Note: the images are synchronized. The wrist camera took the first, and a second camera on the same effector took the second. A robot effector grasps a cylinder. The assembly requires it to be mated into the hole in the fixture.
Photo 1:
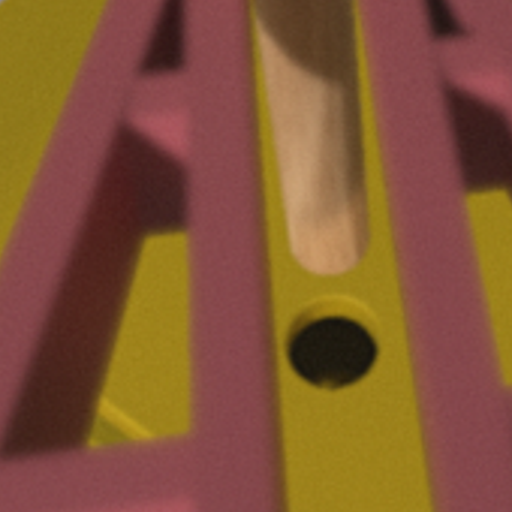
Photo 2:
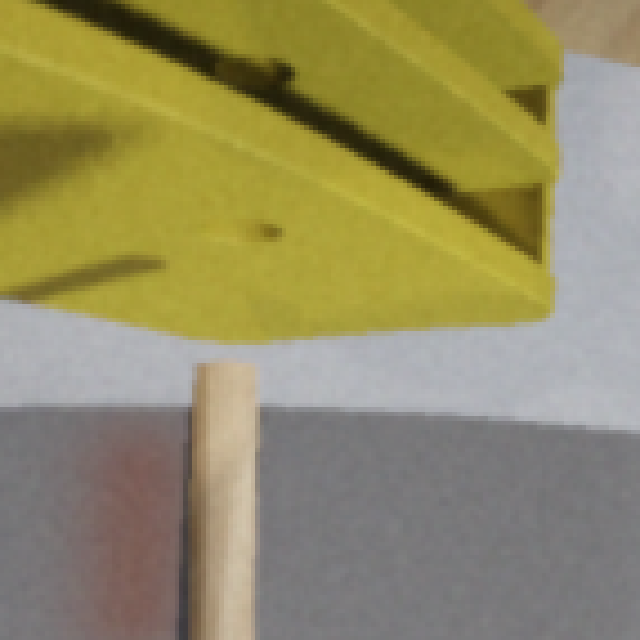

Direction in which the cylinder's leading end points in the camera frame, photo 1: [-0.03, 0.59, 0.81]
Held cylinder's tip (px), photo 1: (330, 237)
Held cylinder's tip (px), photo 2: (226, 365)
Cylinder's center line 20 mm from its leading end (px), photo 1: (317, 121)
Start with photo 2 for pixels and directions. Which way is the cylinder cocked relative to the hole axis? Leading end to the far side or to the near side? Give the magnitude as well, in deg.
1.3° to the near side
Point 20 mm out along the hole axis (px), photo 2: (226, 424)
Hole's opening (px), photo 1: (333, 341)
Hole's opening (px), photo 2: (240, 232)
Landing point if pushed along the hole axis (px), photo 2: (235, 242)
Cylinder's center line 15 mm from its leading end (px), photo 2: (222, 510)
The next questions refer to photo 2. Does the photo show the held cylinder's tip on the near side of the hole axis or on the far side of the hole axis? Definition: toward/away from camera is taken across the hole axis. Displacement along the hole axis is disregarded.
Far side
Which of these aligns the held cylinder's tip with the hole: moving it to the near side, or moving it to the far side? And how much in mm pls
3.8 mm to the near side
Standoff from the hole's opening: 13.4 mm
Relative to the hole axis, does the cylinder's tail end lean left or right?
Right
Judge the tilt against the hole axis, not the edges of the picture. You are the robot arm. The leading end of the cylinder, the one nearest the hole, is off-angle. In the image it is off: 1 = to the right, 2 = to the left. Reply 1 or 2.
2
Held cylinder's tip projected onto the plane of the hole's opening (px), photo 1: (331, 300)
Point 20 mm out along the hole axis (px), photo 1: (332, 247)
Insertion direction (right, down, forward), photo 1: [-0.08, 0.58, 0.81]
